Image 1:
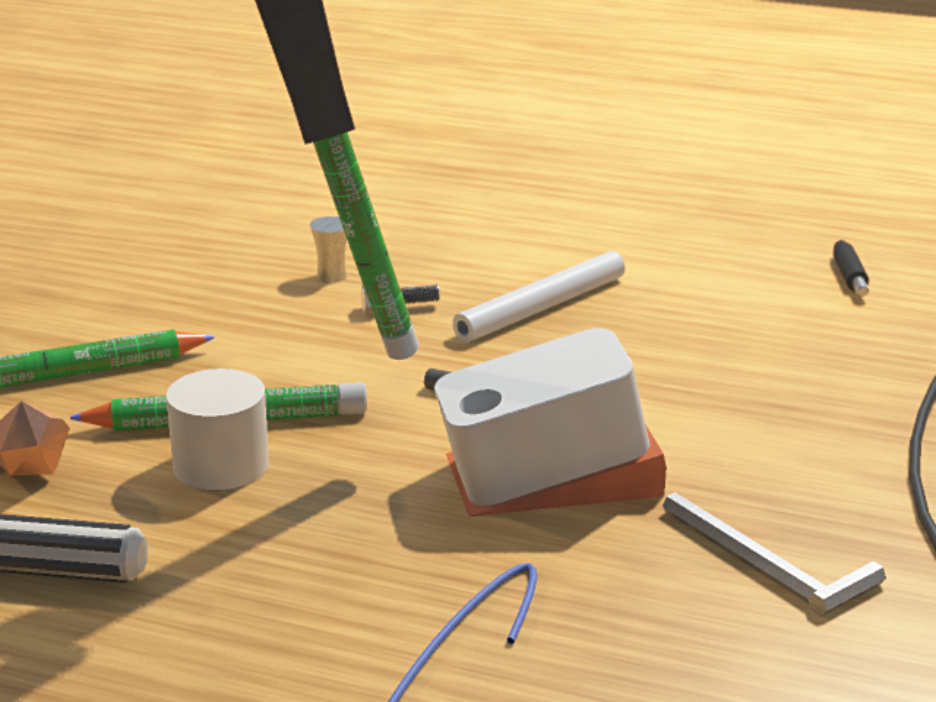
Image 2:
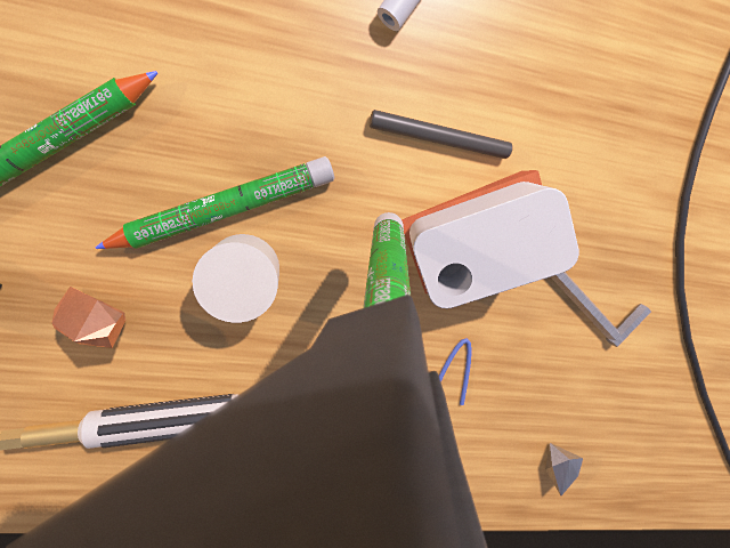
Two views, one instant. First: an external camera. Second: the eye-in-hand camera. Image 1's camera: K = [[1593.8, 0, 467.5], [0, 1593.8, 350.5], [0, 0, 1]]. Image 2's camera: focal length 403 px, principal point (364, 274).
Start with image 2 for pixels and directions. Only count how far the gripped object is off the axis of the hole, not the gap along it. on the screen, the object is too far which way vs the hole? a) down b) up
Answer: b

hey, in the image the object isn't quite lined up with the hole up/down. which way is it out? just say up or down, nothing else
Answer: up

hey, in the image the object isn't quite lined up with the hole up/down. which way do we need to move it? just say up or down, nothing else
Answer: down

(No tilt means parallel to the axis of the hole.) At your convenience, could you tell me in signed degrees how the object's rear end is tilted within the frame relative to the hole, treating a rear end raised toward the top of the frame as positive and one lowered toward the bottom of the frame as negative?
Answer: -5.6°

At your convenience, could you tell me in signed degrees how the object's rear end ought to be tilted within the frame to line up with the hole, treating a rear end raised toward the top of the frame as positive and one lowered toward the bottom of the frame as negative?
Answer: +5.6°

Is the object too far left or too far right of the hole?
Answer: left

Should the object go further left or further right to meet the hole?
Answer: right

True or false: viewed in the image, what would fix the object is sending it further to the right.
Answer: True
